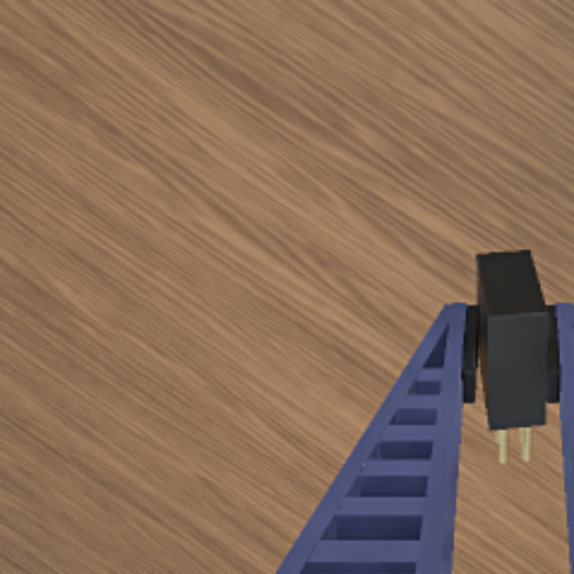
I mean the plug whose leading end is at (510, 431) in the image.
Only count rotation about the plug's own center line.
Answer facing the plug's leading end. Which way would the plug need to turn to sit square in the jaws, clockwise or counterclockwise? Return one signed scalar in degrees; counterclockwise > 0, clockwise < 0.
+8

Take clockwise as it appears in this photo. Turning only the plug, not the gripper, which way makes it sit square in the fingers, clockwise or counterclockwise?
Clockwise

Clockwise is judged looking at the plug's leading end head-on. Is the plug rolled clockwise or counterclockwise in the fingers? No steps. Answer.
Clockwise
